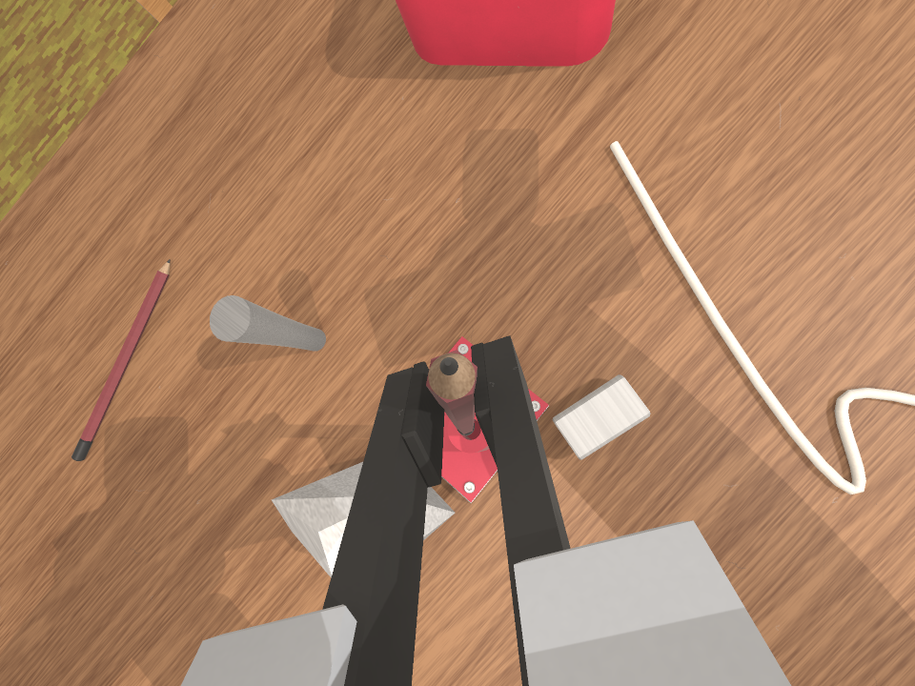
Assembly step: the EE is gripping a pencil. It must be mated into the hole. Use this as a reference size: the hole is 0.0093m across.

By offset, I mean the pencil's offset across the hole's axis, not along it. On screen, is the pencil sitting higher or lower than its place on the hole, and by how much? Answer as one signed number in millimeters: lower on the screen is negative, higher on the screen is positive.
+0.8 mm
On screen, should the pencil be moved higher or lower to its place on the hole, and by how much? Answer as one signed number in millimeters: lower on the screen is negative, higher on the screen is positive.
-0.8 mm
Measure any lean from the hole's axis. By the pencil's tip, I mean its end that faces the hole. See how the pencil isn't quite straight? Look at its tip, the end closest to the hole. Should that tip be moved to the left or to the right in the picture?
Right
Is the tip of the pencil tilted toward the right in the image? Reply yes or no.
no
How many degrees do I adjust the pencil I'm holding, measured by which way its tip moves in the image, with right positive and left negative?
6°
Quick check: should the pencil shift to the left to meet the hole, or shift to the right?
It should shift to the right.
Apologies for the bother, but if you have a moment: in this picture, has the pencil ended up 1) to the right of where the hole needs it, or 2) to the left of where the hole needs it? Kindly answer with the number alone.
2
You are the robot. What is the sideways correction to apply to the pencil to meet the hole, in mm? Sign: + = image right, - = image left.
+1.6 mm
